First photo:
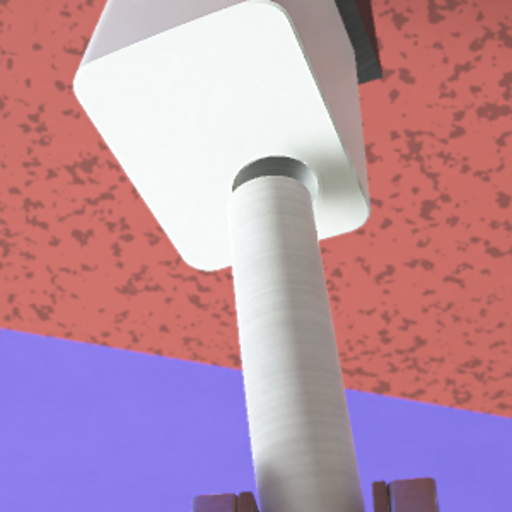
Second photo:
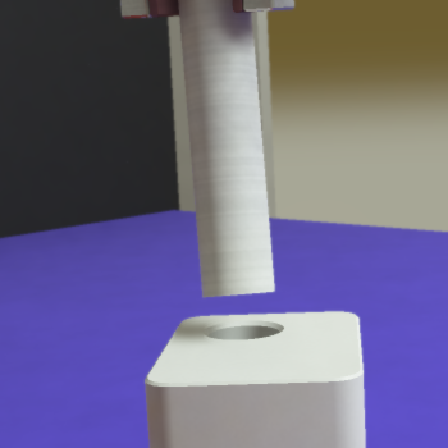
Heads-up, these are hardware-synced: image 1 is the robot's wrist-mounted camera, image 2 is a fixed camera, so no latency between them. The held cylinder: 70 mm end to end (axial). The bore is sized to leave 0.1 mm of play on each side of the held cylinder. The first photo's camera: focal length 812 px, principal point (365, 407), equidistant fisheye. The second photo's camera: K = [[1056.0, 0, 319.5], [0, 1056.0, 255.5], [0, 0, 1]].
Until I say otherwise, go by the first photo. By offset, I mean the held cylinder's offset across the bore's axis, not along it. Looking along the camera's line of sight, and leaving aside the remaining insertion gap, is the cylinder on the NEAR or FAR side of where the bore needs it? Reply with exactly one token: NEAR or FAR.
NEAR
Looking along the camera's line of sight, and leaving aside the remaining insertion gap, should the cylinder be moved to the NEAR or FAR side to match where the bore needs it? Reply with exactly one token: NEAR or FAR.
FAR
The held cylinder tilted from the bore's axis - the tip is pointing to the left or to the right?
left
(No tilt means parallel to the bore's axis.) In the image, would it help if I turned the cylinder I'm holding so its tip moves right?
Yes
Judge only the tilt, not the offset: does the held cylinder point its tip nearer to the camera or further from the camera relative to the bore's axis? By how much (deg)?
nearer, 9°
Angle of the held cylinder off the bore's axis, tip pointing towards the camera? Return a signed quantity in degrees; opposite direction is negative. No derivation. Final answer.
9
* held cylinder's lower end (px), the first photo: (269, 204)
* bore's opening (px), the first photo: (277, 191)
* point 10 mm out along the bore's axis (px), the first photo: (276, 229)
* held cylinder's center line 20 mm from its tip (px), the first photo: (283, 306)
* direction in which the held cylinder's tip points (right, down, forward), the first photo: [-0.16, -0.89, 0.43]
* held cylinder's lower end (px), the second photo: (238, 294)
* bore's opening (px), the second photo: (243, 329)
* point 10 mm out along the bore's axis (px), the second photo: (241, 279)
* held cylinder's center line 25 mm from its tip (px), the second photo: (227, 162)
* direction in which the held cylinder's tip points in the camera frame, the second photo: [0.08, 1.00, -0.02]
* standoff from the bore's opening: 7.8 mm
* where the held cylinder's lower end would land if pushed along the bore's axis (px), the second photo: (240, 334)
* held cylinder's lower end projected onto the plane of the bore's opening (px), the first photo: (270, 174)
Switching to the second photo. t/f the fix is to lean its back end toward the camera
true
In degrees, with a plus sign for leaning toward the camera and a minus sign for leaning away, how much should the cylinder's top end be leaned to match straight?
+11°
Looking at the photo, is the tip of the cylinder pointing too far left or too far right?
It's pointing too far right.
